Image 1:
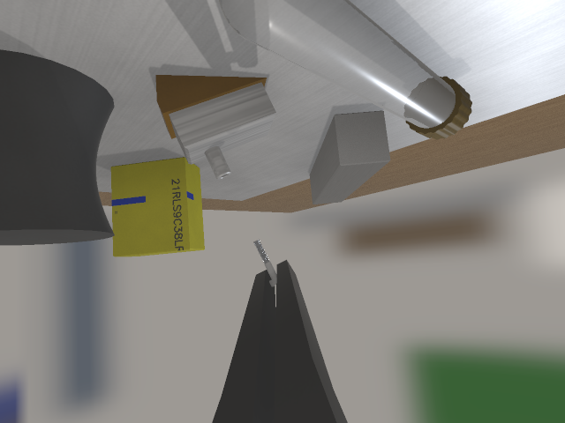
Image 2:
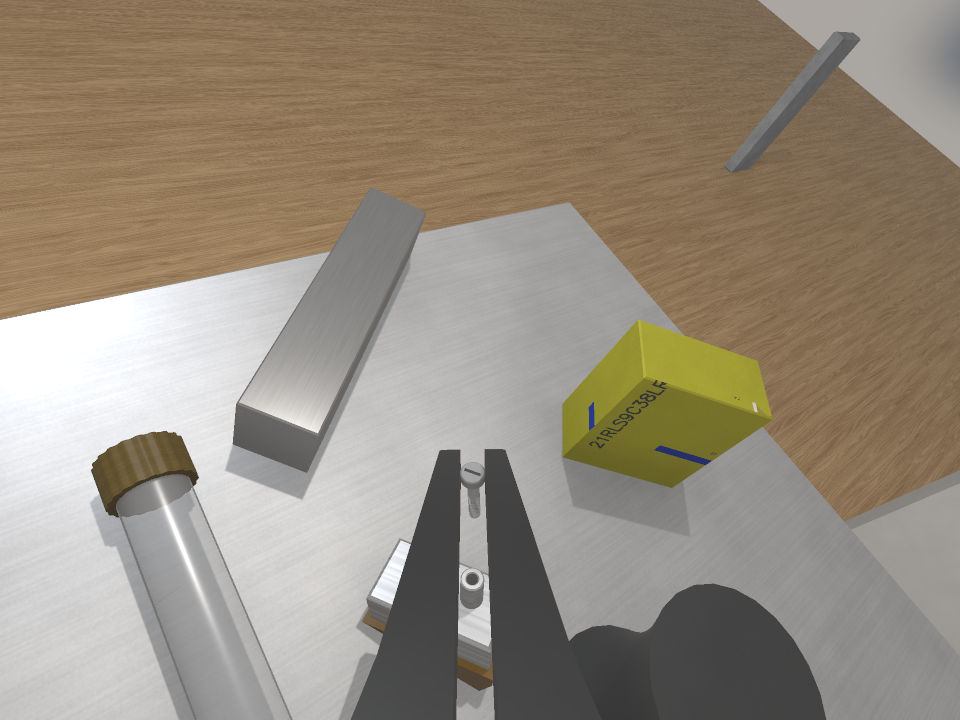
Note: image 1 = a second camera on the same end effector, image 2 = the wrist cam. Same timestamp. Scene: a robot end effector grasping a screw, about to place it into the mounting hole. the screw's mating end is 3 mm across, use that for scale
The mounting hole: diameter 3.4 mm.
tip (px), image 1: (256,240)
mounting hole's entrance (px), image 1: (224,176)
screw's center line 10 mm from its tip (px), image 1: (266,261)
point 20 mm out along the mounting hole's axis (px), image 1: (244,218)
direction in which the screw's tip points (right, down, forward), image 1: [-0.45, -0.88, 0.14]
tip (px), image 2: (474,513)
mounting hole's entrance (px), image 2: (472,578)
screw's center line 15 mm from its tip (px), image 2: (473,484)
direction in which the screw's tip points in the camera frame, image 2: [0.02, 0.64, 0.77]
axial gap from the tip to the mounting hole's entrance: 30.8 mm
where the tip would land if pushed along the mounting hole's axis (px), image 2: (472,569)
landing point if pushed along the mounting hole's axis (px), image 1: (226,177)
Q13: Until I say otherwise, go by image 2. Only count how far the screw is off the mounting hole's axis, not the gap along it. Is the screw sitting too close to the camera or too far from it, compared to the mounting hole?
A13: Too far
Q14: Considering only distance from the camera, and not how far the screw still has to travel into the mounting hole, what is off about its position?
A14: It is too far from the camera
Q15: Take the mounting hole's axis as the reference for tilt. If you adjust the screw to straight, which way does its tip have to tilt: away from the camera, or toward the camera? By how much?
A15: Toward the camera, 5 degrees
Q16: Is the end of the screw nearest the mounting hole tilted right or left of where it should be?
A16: right
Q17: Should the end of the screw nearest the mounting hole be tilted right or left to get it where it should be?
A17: left
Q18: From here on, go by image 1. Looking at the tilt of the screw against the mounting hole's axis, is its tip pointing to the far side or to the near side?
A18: far side
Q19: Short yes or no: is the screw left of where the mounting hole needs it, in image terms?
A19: No
